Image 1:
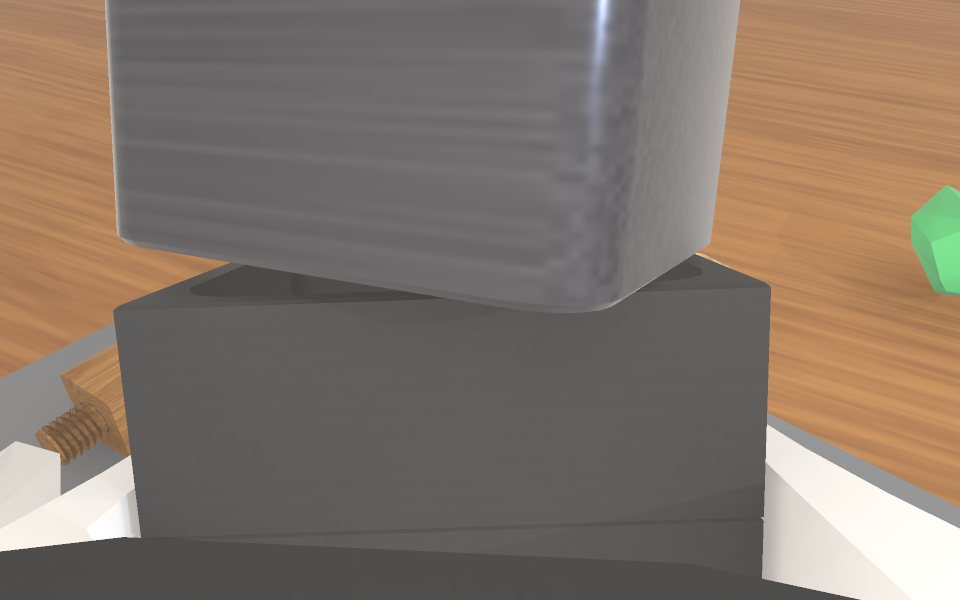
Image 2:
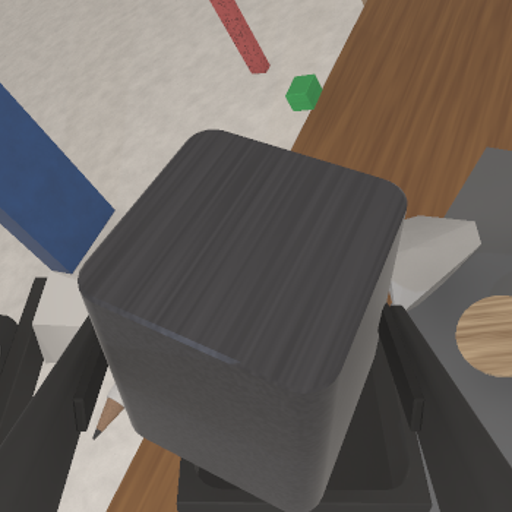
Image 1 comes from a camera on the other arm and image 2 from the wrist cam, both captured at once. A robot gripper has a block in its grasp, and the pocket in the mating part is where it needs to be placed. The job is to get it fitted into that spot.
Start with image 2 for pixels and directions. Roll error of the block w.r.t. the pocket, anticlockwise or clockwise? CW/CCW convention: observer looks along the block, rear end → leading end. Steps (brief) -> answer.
Across its leading end, its midline runs from [176, 343] to [347, 420]
Matched to the pocket, that would run from [162, 381] to [352, 378]
So it's rolled about 26° clockwise
Answer: Clockwise
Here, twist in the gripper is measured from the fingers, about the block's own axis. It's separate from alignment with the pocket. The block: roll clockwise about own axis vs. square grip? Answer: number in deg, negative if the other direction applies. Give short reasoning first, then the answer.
Across its leading end, its midline runs from [176, 343] to [347, 420]
Square in the fingers, that would run from [162, 381] to [352, 378]
So it's rolled about 26° clockwise
Answer: +26
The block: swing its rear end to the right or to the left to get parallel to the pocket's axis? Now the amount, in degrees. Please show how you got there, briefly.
Leading end at [257, 380]
50 mm back along its center line: [252, 279]
If it were straight, that would be at [262, 264]
The difference has a component of 8.0 px to the left
At about 4.16 px/mm, that's 8.0 / 4.16 = 1.9 mm
Its rear end leans asin(1.9 / 50) = 2° that way, so its leading end points to the right
Answer: Right, 2 degrees
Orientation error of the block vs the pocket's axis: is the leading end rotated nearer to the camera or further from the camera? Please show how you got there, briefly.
Leading end at [257, 380]
50 mm back along its center line: [252, 279]
If it were straight, that would be at [262, 264]
The difference has a component of 15.2 px nearer to the camera
At about 3.19 px/mm, that's 15.2 / 3.19 = 4.8 mm
Its rear end leans asin(4.8 / 50) = 6° that way, so its leading end points further from the camera
Answer: Further
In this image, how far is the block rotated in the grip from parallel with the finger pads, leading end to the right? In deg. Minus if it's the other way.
+2
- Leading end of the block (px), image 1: [446, 242]
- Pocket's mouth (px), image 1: [452, 256]
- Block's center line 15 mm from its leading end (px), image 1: [452, 119]
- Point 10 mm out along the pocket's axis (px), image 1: [449, 185]
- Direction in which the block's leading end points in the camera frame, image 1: [-0.05, 0.97, 0.22]
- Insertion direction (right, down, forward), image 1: [0.04, 0.98, 0.17]
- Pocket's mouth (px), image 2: [296, 387]
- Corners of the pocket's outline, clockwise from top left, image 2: [204, 306], [378, 308], [415, 490], [191, 488]
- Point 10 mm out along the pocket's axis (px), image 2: [299, 367]
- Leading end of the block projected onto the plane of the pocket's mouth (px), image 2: [257, 386]
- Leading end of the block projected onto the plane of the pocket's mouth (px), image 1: [447, 267]
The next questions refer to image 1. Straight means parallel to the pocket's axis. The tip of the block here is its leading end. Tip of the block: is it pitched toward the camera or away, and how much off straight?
Away, 3°
